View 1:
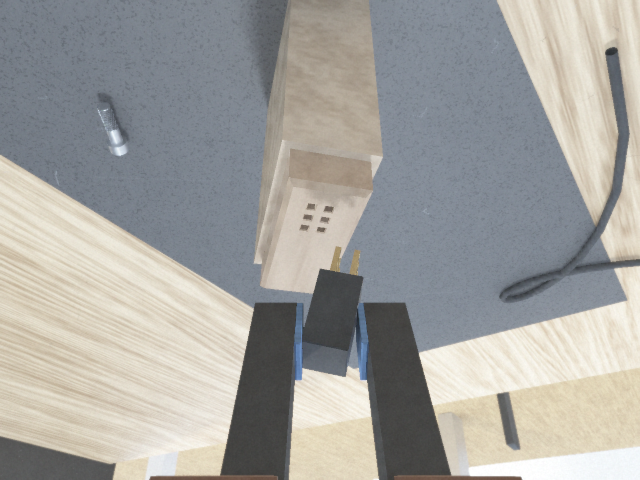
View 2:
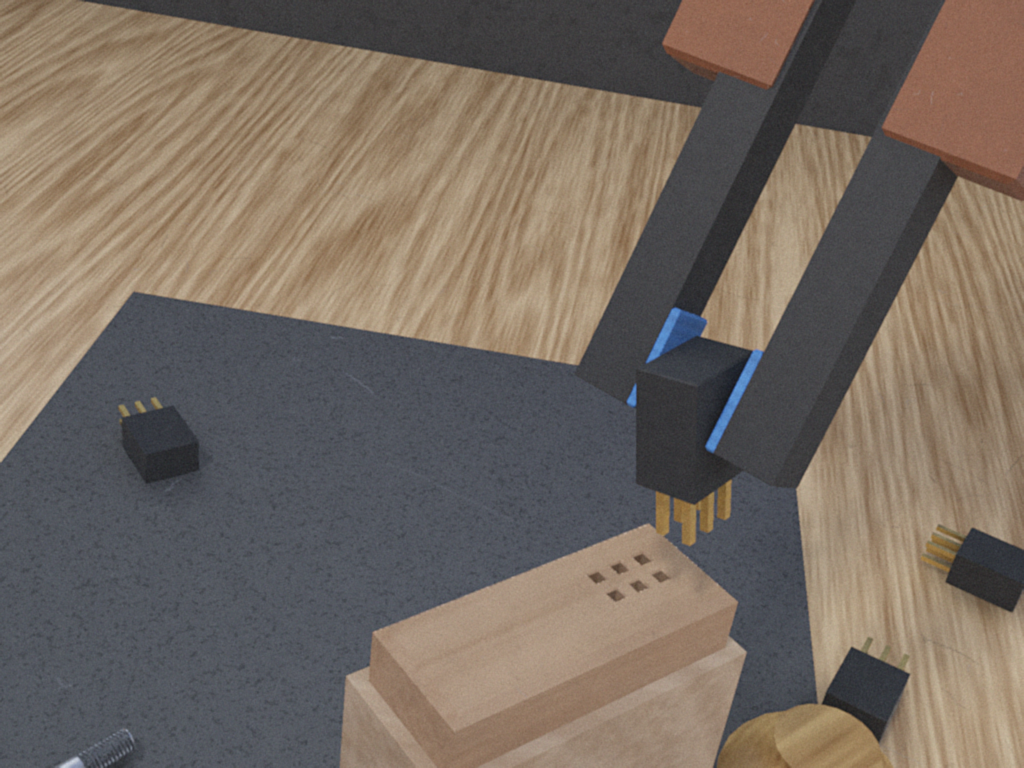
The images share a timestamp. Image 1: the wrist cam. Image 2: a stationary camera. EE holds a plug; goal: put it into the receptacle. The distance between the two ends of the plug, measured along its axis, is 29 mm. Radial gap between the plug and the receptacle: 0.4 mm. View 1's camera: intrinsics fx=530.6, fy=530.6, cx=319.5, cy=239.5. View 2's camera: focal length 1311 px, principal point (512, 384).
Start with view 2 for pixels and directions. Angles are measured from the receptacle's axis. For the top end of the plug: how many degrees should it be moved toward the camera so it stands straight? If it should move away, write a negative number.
+6°

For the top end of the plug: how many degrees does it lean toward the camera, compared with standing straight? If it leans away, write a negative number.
-6°

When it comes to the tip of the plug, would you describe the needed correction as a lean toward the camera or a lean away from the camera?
Away

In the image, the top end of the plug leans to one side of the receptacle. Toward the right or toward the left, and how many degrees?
Toward the left, 11°

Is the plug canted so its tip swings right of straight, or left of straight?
Right

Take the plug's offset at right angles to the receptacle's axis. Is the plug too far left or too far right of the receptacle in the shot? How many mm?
Right, 8.4 mm

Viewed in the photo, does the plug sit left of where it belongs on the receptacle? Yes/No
No

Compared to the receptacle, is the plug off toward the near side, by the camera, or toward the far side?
Toward the near side, 2.3 mm.

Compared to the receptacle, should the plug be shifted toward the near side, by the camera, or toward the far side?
Toward the far side, 2.3 mm.

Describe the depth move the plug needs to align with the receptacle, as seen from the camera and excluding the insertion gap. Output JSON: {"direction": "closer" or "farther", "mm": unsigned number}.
{"direction": "farther", "mm": 2.3}

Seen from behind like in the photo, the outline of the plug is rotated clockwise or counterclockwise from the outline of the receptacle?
counterclockwise

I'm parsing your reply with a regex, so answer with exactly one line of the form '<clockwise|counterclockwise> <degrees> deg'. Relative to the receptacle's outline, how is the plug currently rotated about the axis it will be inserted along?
counterclockwise 13 deg
